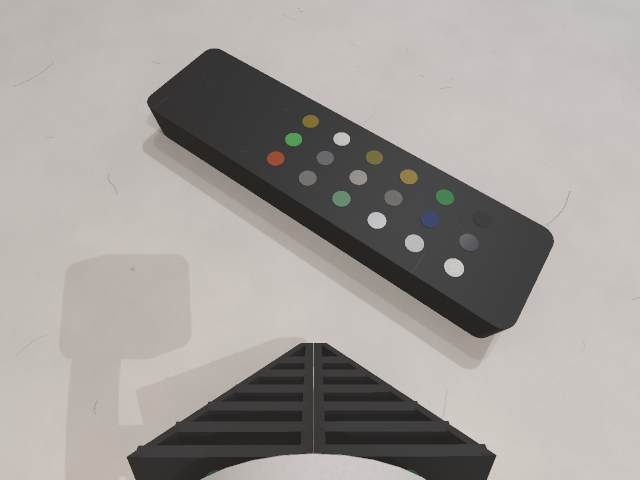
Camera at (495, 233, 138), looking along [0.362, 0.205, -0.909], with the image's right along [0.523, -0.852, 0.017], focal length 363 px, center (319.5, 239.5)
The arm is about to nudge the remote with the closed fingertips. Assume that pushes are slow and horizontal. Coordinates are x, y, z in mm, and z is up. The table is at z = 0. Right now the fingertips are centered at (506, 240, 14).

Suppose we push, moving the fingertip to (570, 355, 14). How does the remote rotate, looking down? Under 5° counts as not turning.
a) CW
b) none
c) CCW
a

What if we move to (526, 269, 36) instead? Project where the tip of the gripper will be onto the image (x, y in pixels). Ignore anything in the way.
(267, 242)

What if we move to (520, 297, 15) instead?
(202, 241)
